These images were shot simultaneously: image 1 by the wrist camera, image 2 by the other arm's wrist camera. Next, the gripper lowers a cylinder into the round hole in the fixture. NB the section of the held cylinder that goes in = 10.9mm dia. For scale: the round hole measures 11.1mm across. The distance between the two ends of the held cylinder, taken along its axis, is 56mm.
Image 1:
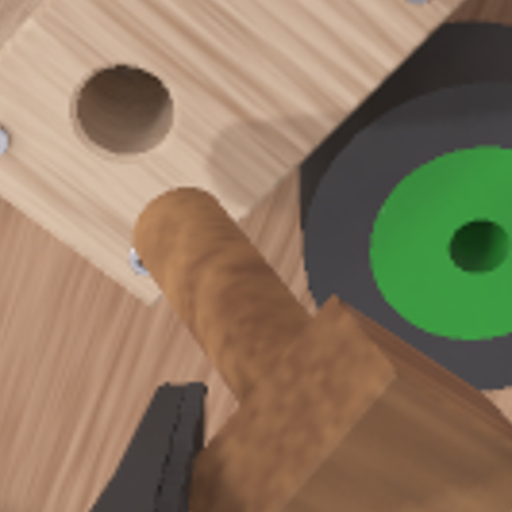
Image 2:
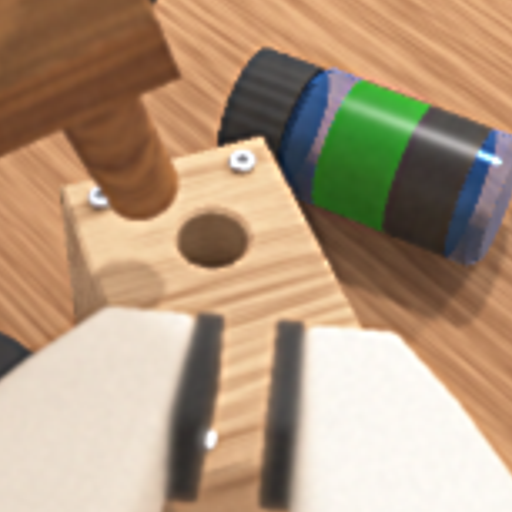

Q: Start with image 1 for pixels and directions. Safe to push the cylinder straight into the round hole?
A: No. Swing the cylinder's back end 21 degrees left, pivoting on its tip. Move the cylinder 6.6 mm left and 7.4 mm closer to the camera. Then push it straight in.
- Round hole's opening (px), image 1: (125, 113)
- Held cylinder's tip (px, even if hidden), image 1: (175, 225)
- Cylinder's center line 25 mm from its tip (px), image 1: (259, 338)
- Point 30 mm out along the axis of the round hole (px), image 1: (110, 240)
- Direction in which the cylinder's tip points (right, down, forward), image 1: [-0.40, -0.55, 0.73]
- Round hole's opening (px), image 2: (212, 237)
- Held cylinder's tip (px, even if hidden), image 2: (144, 190)
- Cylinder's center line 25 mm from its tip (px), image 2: (100, 112)
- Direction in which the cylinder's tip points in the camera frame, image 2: [0.11, 0.37, 0.92]
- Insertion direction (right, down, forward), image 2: [-0.07, 0.65, 0.76]
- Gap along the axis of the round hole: 11.7 mm
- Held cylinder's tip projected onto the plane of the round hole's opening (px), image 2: (146, 242)
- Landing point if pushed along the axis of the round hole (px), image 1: (177, 177)
